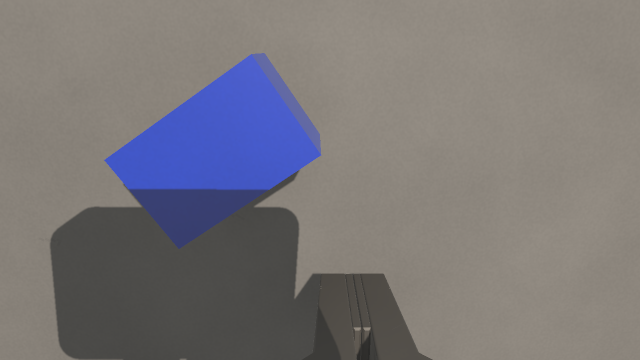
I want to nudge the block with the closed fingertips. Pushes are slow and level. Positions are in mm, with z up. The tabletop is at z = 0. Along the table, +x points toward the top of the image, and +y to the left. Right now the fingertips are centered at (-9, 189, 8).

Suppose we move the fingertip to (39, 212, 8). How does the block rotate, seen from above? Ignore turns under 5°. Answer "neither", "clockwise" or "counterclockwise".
counterclockwise
